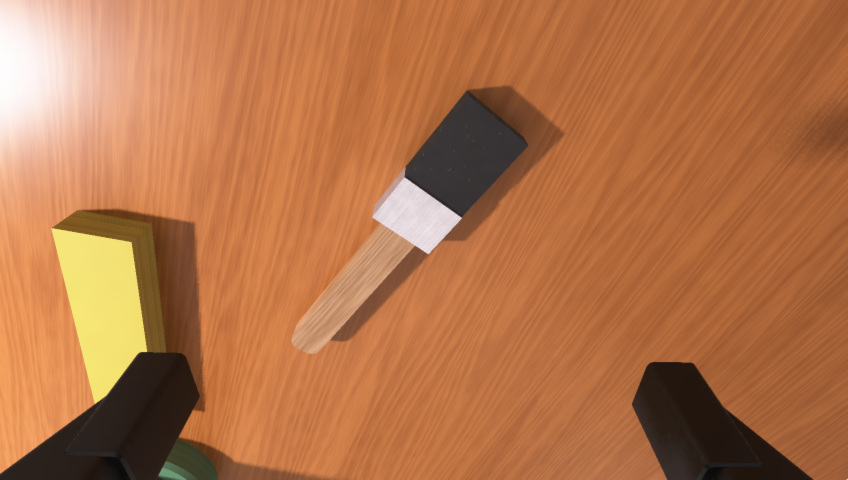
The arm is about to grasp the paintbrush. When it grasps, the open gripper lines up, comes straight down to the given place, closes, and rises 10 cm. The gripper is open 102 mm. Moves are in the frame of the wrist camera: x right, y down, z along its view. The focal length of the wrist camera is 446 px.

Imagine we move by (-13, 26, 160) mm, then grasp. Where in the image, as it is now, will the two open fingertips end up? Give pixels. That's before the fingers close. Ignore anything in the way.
(312, 336) and (485, 340)

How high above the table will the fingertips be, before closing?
6 mm

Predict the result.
A finger hits the paintbrush on the way in.
